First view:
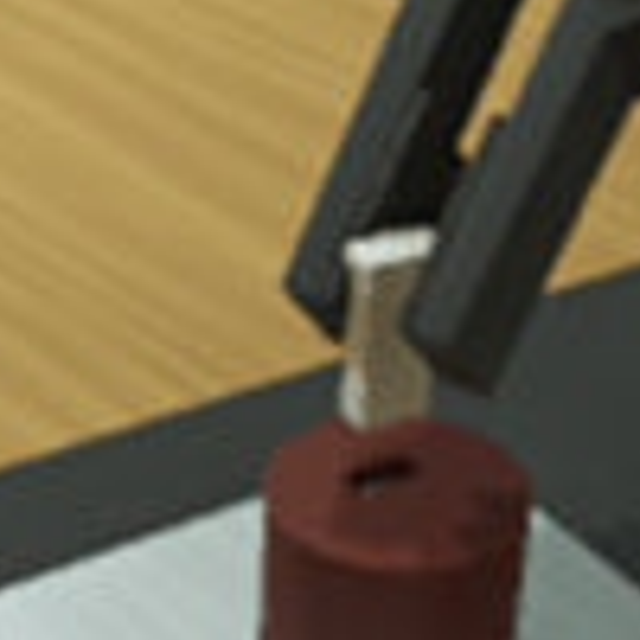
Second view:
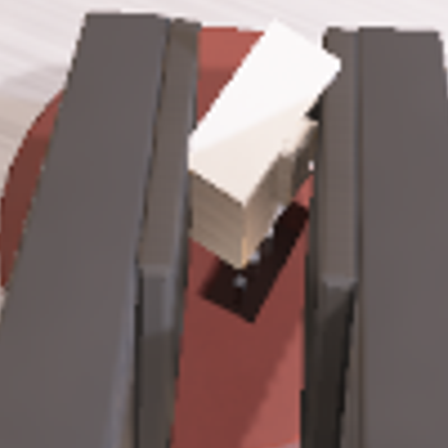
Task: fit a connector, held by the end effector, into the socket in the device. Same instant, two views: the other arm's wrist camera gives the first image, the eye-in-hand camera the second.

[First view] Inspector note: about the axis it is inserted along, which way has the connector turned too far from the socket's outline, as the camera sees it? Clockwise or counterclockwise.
clockwise
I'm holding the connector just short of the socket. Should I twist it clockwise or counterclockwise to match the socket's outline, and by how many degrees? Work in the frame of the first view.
Counterclockwise, 6 degrees.
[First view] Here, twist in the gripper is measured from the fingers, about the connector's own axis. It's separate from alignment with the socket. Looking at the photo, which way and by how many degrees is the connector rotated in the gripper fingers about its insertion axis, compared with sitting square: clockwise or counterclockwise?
clockwise, 30°
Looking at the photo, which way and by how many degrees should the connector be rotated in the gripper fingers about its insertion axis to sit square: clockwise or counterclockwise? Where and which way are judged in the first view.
counterclockwise, 30°
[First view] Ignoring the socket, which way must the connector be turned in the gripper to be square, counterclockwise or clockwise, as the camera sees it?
It must be turned counterclockwise in the gripper.
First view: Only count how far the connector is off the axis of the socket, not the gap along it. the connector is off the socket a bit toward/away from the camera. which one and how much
toward, 1.7 mm
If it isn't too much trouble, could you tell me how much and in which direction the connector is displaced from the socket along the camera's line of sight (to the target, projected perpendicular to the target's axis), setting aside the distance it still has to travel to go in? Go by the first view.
1.7 mm toward the camera
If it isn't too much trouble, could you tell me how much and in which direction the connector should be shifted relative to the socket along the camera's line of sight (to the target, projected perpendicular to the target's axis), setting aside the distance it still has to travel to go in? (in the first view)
1.7 mm away from the camera
